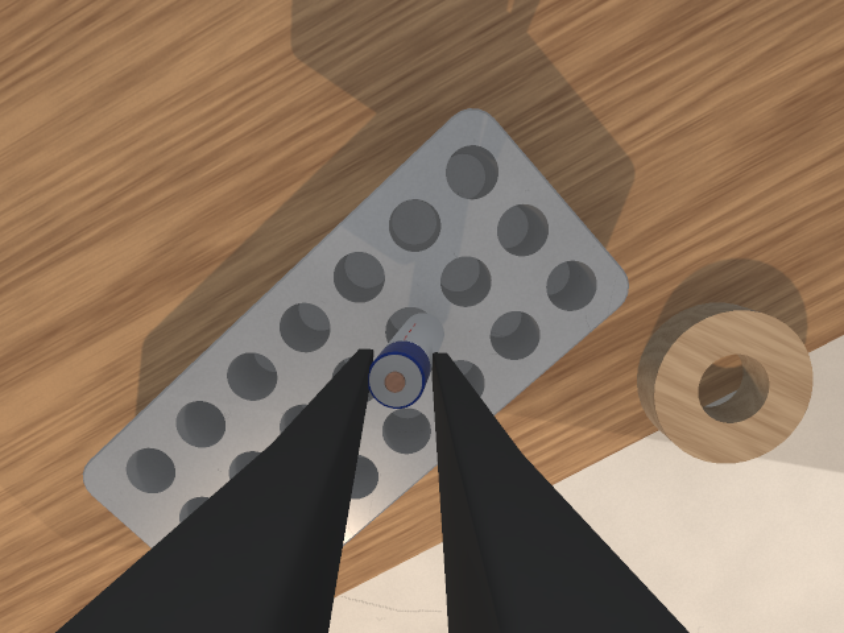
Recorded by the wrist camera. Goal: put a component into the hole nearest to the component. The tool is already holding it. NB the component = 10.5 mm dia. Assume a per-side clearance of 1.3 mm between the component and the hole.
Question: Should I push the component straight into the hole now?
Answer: No. Swing the component's tail end 8° to the right, pivoting on its tip. Move the component 3.3 mm to the left. Then slide it straight in.
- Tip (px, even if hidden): (423, 333)
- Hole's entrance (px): (410, 331)
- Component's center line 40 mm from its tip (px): (399, 375)
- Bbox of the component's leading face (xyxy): [403, 313, 443, 352]

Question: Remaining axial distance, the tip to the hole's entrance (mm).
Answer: Hard to tell when looking along the axis: probably 0 to 14 mm. A side view would help.
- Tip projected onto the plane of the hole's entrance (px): (423, 329)
